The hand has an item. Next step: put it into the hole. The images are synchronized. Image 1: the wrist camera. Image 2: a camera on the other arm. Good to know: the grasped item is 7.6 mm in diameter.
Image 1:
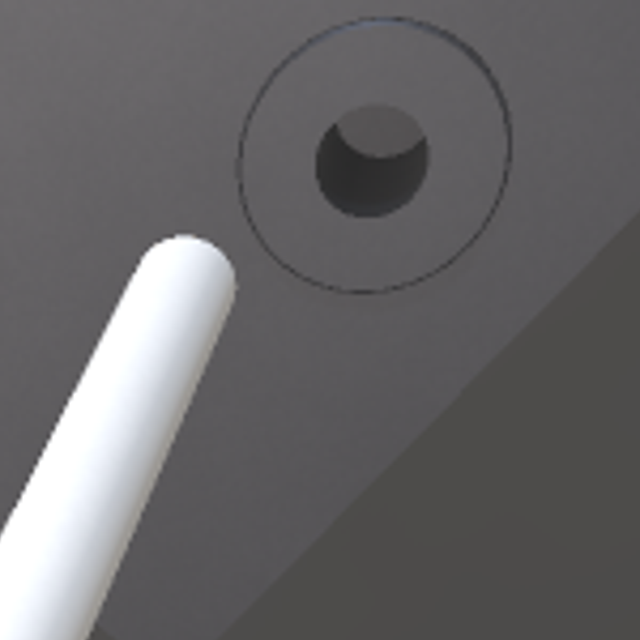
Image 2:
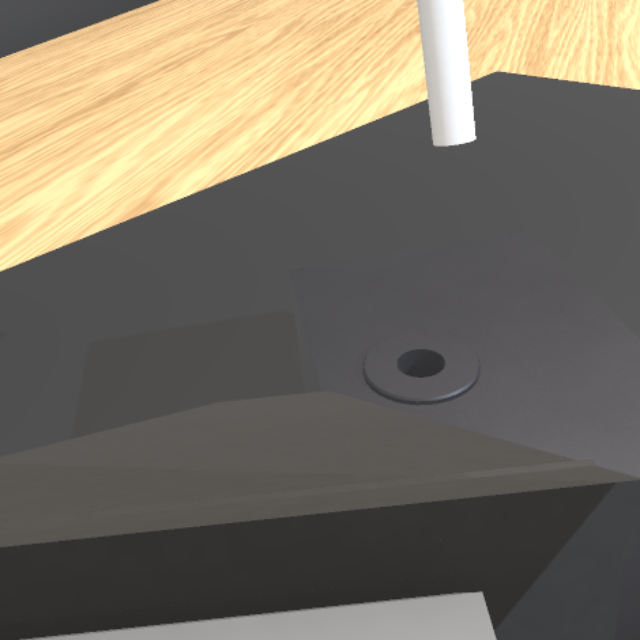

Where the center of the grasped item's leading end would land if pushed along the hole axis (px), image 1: [243, 158]
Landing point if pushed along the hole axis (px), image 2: [453, 337]
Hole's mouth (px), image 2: [420, 362]
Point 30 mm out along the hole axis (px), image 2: [417, 227]
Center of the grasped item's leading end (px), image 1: [185, 285]
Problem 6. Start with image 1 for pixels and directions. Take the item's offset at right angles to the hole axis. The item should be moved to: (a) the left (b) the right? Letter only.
b
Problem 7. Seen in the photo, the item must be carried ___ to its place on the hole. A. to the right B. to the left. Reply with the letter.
A
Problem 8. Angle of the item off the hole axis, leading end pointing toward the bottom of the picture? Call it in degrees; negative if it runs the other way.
-11
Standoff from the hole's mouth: 42.6 mm
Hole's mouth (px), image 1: [371, 162]
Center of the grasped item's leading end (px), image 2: [454, 141]
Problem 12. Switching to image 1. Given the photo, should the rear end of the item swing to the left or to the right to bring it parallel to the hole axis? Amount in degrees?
4° right
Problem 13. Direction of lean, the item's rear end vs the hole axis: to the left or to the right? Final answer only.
Left
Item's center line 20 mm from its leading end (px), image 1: [124, 414]
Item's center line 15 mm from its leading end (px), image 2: [445, 53]
